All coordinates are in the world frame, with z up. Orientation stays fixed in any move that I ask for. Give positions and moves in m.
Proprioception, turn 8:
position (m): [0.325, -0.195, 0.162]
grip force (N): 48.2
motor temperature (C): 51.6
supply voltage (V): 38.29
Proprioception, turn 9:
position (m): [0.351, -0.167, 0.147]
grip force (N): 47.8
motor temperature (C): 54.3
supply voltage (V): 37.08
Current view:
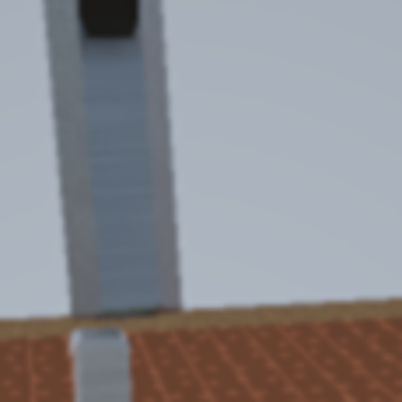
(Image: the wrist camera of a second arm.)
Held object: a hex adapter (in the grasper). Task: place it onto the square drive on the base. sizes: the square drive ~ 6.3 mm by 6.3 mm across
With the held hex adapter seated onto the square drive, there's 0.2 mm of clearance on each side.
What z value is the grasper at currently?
0.147 m

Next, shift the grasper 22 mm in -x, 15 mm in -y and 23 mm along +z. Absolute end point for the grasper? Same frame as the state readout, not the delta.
[0.329, -0.182, 0.170]
